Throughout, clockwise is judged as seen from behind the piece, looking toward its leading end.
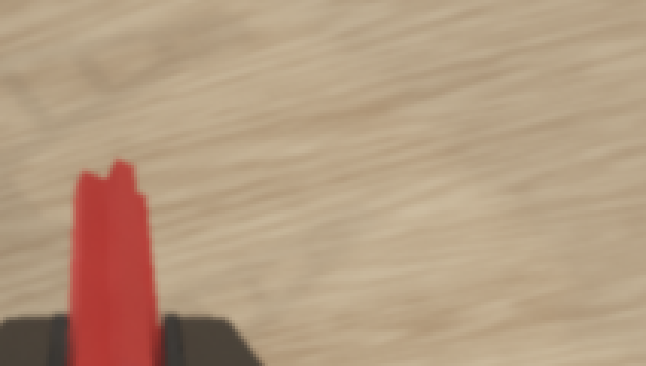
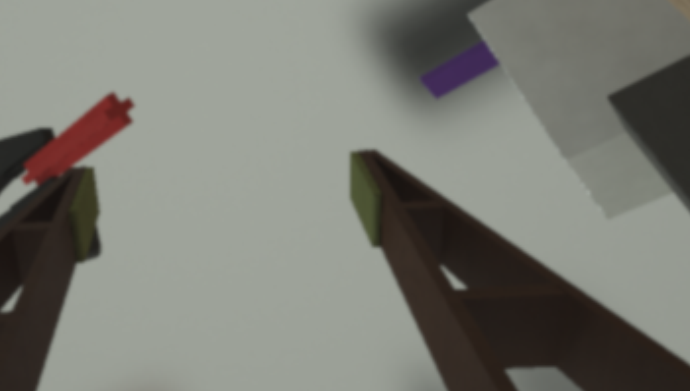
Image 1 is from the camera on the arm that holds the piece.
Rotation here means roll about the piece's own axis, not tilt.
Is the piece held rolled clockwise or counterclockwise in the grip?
Clockwise
